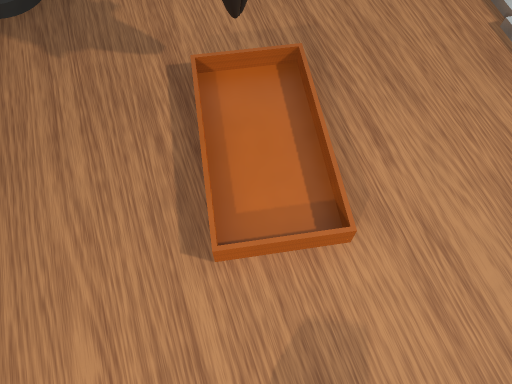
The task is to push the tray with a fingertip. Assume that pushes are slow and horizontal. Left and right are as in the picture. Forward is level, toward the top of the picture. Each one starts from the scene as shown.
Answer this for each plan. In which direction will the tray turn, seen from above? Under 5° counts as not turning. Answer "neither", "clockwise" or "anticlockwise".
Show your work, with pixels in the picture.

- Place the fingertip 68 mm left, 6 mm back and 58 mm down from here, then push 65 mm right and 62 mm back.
Center of mass: (263, 143)
Path: (170, 68) to (235, 119)
Looking along the push, its line passes 1 mm right of the center of mass.
The fingertip meets that side 53° from head-on, so it slides along it, and the force ends up left of the center of mass.
That turns it clockwise.
Answer: clockwise

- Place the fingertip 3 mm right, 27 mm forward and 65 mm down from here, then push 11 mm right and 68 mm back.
Center of mass: (263, 143)
Path: (243, 49) to (253, 100)
Looking along the push, its line passes 1 mm right of the center of mass.
That leaves almost no lever to turn it.
Answer: neither

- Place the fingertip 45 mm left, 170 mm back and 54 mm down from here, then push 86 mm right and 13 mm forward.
Center of mass: (263, 143)
Path: (177, 219) to (286, 204)
Looking along the push, its line passes 67 mm right of the center of mass.
Pushing on the right turns it counterclockwise.
Answer: anticlockwise
